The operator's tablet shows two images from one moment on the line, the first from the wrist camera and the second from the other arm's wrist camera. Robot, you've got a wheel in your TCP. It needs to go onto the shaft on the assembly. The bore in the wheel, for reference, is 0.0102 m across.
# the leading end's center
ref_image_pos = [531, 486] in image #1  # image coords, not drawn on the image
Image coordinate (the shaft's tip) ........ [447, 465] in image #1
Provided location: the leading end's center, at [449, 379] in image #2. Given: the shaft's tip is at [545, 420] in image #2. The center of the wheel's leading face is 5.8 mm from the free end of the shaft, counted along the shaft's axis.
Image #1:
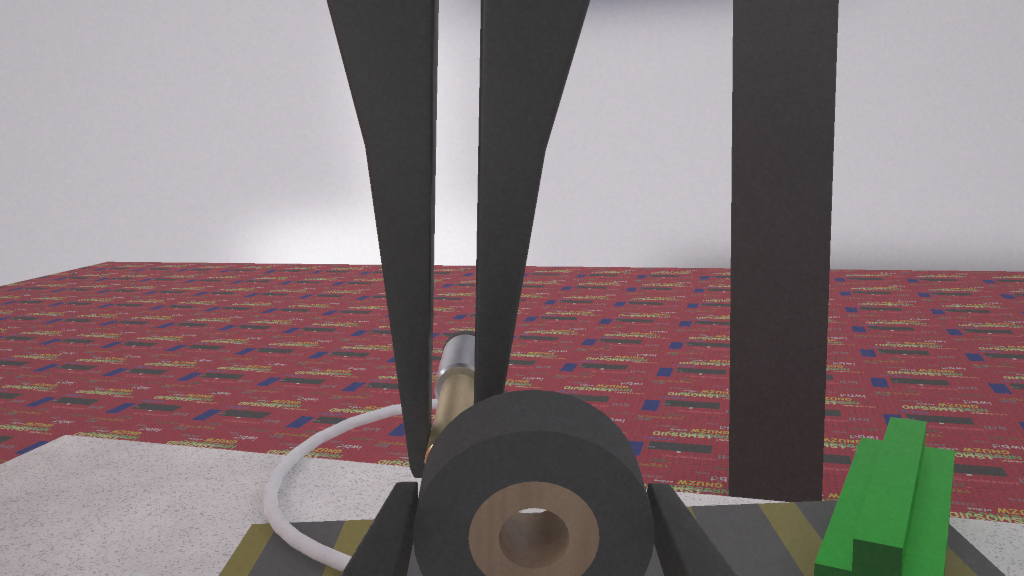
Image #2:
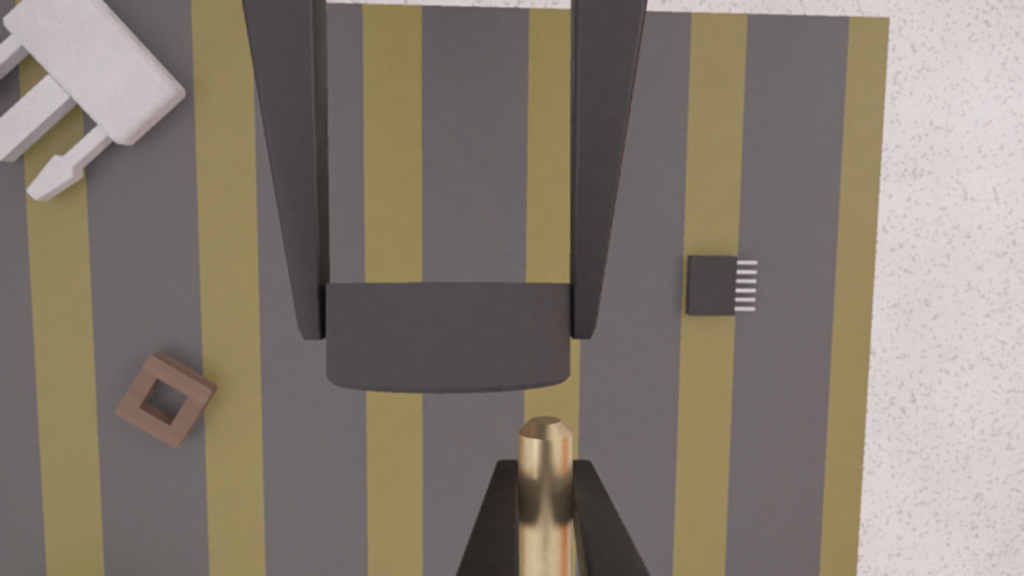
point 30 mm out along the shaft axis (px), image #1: [431, 560]
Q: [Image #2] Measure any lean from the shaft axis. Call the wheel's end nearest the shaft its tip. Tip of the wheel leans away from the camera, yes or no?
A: No
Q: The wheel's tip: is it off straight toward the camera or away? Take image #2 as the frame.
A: Toward, by 7°.
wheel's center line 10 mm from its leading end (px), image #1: [533, 523]
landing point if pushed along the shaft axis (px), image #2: [450, 418]
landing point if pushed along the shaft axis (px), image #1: [529, 471]
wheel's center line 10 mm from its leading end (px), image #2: [449, 310]
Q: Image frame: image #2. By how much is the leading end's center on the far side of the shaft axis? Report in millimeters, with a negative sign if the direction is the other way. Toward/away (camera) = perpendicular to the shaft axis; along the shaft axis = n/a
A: 1
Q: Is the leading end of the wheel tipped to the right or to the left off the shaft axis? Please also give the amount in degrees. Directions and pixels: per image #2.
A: 0°
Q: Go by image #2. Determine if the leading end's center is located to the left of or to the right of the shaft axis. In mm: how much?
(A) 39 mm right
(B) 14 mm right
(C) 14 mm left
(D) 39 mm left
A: C
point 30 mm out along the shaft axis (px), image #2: [546, 211]
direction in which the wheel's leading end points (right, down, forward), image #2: [0.00, 1.00, -0.01]
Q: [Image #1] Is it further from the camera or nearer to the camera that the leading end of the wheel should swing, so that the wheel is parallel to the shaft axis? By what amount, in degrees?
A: 7° further
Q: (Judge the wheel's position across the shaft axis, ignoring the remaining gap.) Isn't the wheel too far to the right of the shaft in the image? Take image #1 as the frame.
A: Yes
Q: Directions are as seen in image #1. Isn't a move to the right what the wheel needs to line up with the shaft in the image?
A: No
